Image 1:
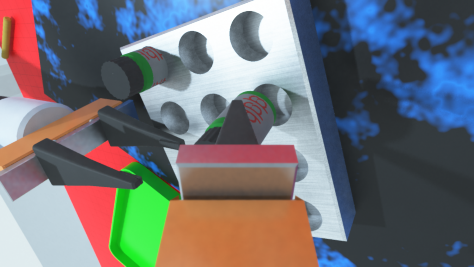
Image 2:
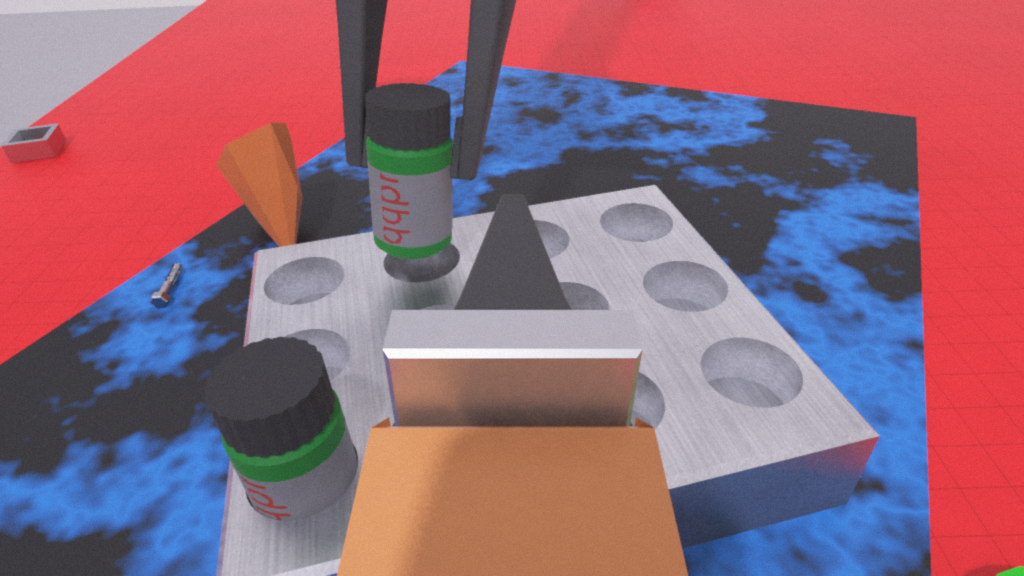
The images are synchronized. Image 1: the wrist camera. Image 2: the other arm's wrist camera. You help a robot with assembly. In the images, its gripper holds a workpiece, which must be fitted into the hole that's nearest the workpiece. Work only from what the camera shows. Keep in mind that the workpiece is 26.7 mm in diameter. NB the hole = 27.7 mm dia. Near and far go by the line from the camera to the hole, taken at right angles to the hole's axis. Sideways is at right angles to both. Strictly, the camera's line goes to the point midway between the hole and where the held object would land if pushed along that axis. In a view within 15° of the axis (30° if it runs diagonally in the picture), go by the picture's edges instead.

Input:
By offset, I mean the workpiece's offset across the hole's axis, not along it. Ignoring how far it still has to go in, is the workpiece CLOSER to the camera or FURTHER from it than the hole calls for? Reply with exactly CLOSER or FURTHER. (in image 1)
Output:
FURTHER

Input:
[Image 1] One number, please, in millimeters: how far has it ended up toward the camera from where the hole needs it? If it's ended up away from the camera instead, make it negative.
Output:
-2.5 mm

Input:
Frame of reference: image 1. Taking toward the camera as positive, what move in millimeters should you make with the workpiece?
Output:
2.5 mm

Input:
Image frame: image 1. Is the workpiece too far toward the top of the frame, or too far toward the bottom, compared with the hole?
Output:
Too far toward the top

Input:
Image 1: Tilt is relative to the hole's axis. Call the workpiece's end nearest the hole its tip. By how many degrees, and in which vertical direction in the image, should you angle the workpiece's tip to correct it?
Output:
6.3° down

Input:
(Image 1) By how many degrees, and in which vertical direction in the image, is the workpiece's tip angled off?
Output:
6.3° up

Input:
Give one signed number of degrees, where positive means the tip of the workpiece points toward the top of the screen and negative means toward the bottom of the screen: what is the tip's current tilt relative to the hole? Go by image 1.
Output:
6.3
